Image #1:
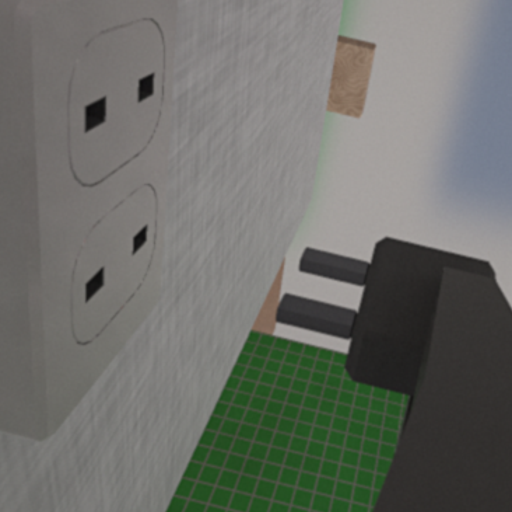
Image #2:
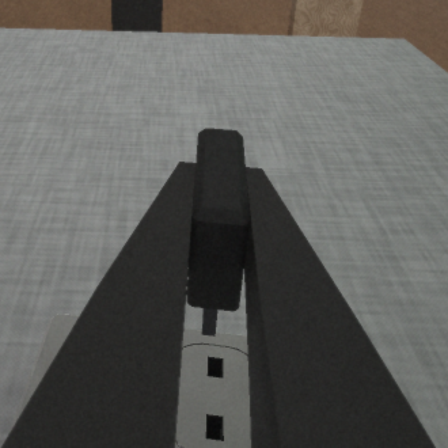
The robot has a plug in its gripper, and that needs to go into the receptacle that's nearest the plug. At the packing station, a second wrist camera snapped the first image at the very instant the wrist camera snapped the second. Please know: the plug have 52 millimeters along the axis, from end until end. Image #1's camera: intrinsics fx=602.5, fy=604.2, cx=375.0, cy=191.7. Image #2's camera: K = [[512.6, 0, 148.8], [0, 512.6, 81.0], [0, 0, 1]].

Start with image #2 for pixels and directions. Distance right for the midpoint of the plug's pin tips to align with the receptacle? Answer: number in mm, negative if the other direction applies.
5.1
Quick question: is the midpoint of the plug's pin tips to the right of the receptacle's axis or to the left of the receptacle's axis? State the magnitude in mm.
5.1 mm left
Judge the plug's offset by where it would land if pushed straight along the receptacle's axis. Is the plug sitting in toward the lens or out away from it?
out
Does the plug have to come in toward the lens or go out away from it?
in
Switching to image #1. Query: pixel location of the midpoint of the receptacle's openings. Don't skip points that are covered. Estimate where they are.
[119, 260]
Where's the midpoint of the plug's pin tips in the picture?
[291, 281]
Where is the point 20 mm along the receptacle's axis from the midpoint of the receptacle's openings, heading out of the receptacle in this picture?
[196, 279]
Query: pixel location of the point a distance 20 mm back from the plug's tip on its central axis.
[369, 300]
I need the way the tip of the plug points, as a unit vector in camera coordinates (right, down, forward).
[-0.97, -0.23, 0.03]
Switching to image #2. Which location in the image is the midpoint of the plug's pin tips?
[209, 299]
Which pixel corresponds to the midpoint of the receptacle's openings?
[215, 395]
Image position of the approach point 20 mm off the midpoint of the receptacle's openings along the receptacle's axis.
[219, 356]
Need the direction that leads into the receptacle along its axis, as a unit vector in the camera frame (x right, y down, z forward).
[-0.02, 0.91, 0.41]
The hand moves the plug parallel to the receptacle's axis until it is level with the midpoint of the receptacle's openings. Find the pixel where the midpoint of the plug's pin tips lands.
[201, 388]
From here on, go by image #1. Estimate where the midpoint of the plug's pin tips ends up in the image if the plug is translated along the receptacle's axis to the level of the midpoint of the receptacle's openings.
[123, 239]
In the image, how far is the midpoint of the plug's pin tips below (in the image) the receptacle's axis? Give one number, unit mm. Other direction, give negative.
-5.1
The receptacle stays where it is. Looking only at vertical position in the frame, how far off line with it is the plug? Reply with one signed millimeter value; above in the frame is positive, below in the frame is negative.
+5.1 mm
